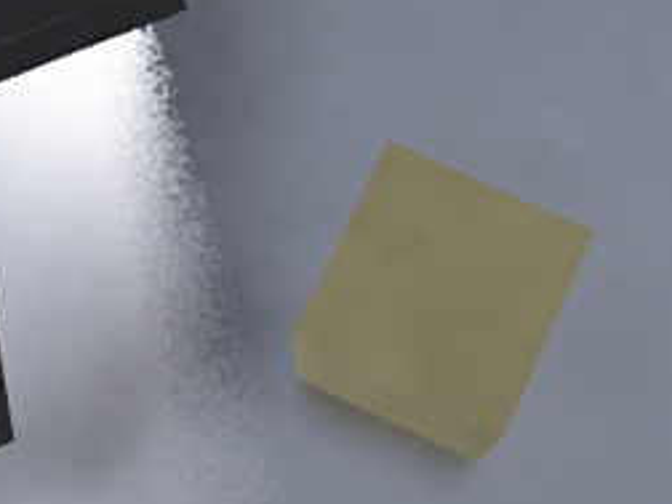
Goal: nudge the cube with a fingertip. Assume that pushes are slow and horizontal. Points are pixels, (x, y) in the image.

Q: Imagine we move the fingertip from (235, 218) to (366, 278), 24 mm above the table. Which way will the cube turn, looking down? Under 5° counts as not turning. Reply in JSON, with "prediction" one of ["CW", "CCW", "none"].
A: {"prediction": "none"}

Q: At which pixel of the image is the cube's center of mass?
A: (434, 310)

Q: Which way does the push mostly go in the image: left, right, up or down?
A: right
